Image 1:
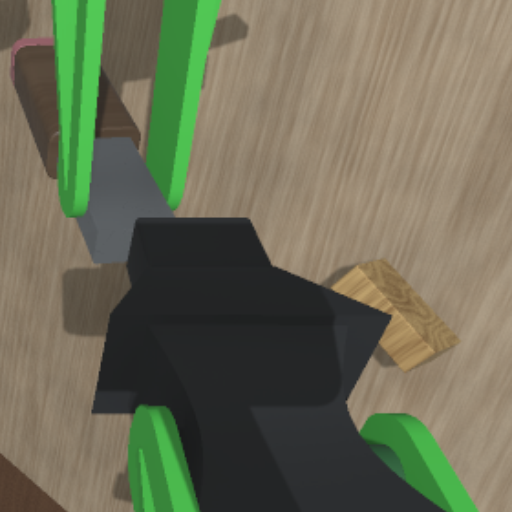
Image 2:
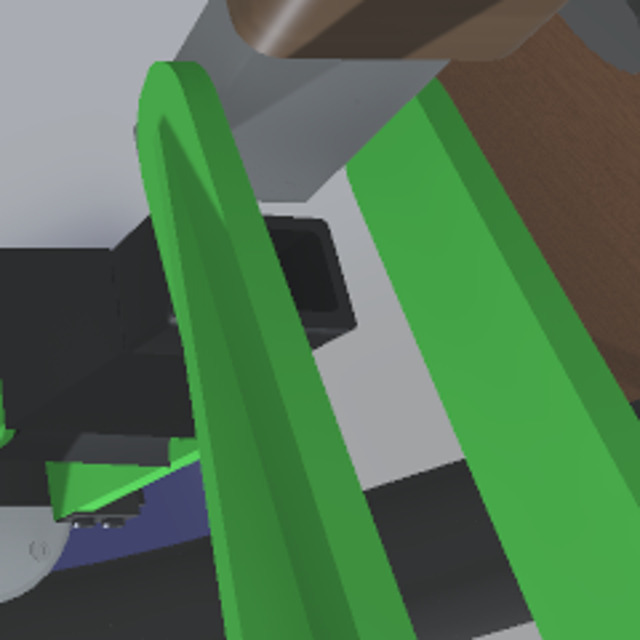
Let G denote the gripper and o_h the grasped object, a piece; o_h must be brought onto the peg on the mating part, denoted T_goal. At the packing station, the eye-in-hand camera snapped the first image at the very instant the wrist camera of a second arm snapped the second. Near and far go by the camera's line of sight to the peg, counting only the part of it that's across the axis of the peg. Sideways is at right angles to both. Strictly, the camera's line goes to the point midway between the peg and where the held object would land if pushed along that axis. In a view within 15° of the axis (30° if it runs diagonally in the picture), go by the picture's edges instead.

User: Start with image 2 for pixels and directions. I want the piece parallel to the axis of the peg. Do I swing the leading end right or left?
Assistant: left

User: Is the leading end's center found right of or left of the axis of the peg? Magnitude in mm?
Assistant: right, 12.5 mm

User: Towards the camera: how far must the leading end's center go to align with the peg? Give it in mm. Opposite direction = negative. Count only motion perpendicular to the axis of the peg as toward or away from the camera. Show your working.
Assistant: Image 2: leading end at (253, 266), peg at (219, 162)
Image 1: leading end at (186, 243), peg at (136, 245)
Let g be the gap along the axis, d the offset away from image 2's camera, and s the offset to the right in image 2
s ≈ 12.5 mm
In image 2 it looks 9.3 mm out along the axis: 0.51 g - 0.86 d + 0.06 s = 9.3
In image 1 it looks 4.9 mm out along the axis: 0.68 g + 0.69 d - 0.24 s = 4.9
Solving: g = 13.6 mm, d = -1.9 mm
Answer: -1.9
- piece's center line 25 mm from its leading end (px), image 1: (210, 311)
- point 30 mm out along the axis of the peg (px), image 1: (172, 320)
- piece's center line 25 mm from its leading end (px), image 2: (184, 314)
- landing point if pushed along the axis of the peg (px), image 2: (287, 234)
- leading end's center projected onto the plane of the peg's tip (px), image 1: (168, 212)
